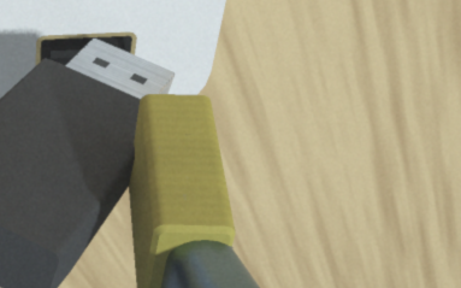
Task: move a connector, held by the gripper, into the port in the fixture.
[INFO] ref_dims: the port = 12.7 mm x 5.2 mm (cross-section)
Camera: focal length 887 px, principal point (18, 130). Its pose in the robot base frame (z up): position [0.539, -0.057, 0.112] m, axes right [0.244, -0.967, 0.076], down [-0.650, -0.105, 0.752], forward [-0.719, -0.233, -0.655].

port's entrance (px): (85, 51)
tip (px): (129, 68)
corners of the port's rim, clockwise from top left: (40, 39), (132, 35), (129, 64), (39, 68)
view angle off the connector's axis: 30 degrees
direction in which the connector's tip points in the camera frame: [0.43, -0.44, 0.79]
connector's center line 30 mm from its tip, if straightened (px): (175, 246)
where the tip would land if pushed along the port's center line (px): (123, 43)
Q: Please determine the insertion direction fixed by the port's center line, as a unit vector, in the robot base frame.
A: [-0.08, -0.02, -1.00]
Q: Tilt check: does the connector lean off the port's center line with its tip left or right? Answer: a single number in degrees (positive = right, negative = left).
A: 25
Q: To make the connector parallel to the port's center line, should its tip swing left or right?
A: left
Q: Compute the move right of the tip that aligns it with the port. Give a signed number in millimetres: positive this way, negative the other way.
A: -5.3
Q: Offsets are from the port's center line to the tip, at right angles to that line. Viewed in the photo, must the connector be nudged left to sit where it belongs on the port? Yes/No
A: Yes
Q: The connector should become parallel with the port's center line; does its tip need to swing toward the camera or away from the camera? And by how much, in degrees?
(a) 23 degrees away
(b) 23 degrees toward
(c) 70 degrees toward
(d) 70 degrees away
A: b
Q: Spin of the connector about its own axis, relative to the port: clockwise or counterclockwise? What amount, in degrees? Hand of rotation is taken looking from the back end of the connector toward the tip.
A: clockwise, 10 degrees
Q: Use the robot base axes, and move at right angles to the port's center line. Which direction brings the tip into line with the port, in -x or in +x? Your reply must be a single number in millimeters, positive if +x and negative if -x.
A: -2.4
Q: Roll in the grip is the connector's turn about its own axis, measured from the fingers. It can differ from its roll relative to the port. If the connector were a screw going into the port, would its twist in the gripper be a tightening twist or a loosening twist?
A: It would be a tightening twist of 13 degrees.
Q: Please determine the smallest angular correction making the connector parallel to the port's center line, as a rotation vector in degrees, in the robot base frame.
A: [33, -7, -2]
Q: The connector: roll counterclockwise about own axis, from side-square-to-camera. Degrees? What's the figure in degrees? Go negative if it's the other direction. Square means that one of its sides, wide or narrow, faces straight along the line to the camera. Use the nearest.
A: 20
